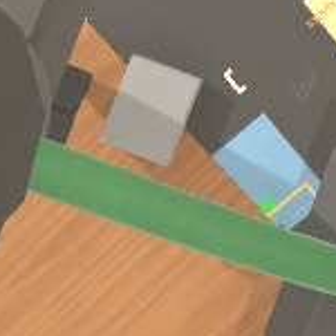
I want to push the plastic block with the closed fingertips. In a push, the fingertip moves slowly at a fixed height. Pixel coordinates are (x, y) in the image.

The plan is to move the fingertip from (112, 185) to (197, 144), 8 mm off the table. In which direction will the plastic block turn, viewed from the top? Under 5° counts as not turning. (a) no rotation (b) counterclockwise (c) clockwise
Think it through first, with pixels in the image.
In the image, it goes mostly right.
The center of mass is at (151, 109).
The push's line passes below the center of mass.
Pushing right, below the center of mass, turns it counterclockwise.
Answer: b
